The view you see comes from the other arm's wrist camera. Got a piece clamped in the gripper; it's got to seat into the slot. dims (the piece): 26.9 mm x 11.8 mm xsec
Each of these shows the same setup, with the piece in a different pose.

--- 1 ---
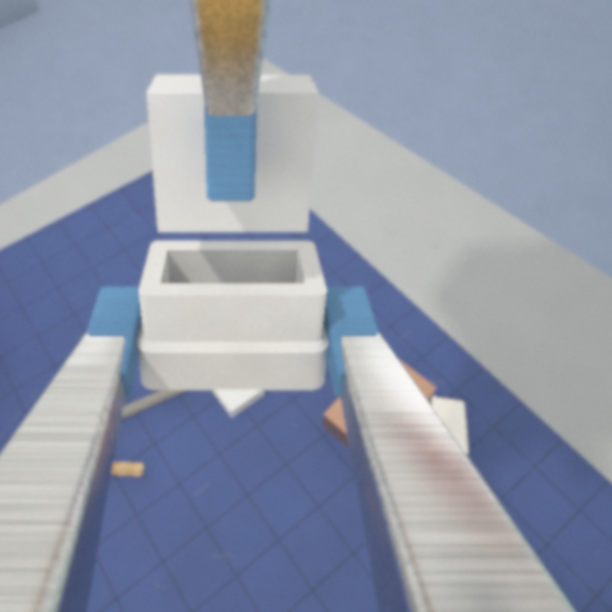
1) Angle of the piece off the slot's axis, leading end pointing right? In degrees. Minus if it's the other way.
0.0

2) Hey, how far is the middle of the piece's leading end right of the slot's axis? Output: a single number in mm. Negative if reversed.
0

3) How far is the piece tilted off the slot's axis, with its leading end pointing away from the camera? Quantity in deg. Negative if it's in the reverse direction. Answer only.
0.0

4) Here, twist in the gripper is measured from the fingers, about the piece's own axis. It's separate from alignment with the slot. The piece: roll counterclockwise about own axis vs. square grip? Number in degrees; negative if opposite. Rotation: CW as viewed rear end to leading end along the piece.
0.0

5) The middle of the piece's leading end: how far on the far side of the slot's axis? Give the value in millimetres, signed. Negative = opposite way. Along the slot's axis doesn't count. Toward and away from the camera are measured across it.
0

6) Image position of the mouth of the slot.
x=232, y=265

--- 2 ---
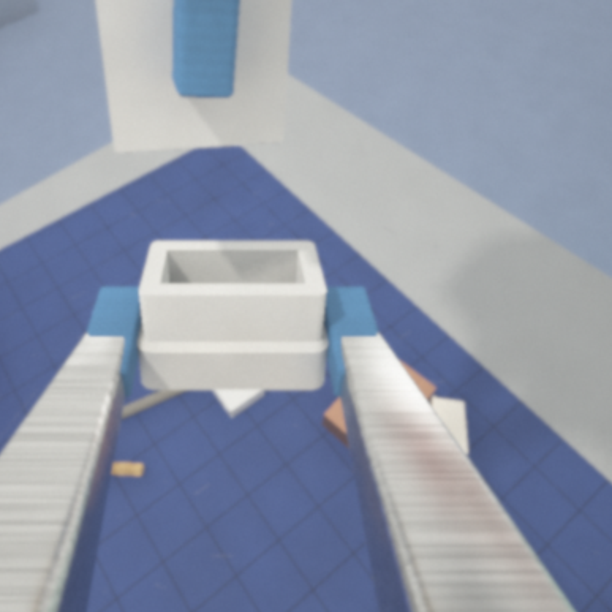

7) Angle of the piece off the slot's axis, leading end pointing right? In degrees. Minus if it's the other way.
-0.1

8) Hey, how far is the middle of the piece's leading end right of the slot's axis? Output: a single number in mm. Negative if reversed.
-6

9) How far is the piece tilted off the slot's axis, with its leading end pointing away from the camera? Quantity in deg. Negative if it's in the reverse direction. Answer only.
1.4

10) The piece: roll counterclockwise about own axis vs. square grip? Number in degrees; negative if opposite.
0.0

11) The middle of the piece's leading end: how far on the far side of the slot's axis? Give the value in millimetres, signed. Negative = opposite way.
-3

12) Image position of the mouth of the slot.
x=232, y=265

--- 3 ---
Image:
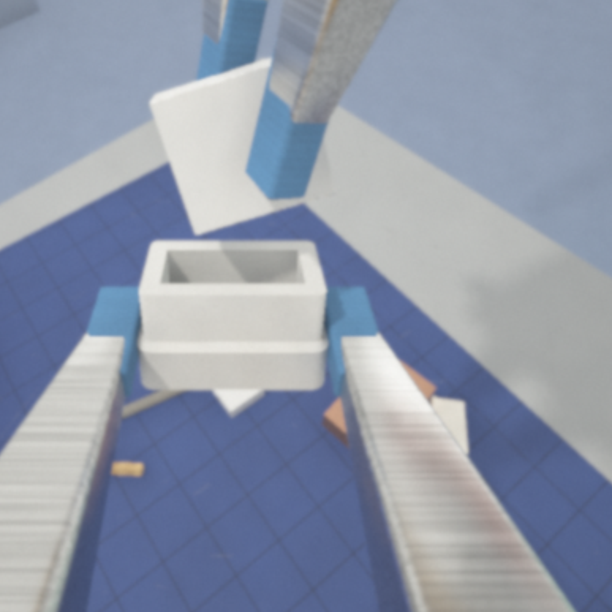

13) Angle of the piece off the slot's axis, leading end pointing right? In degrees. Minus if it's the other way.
16.7

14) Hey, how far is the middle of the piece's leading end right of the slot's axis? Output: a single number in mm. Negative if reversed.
6

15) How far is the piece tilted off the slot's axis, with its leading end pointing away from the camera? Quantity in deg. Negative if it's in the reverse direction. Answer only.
-6.6

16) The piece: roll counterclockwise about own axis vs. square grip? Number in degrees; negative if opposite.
-16.5

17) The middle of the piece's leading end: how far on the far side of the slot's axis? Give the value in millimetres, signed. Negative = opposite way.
3

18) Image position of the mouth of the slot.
x=232, y=265
